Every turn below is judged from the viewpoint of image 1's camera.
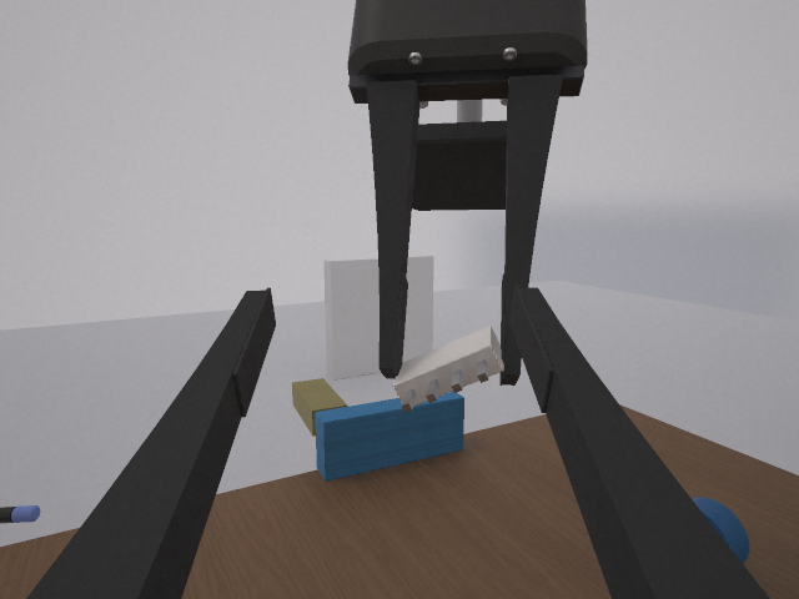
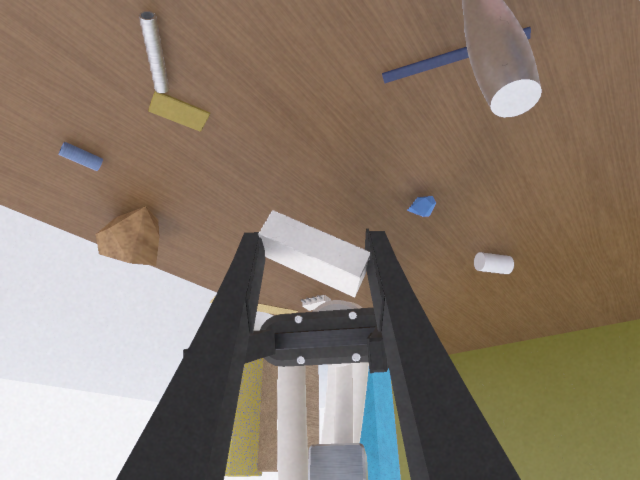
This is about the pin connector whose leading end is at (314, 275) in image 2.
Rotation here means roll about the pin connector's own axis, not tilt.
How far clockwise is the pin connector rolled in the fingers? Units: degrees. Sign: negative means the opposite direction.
-26
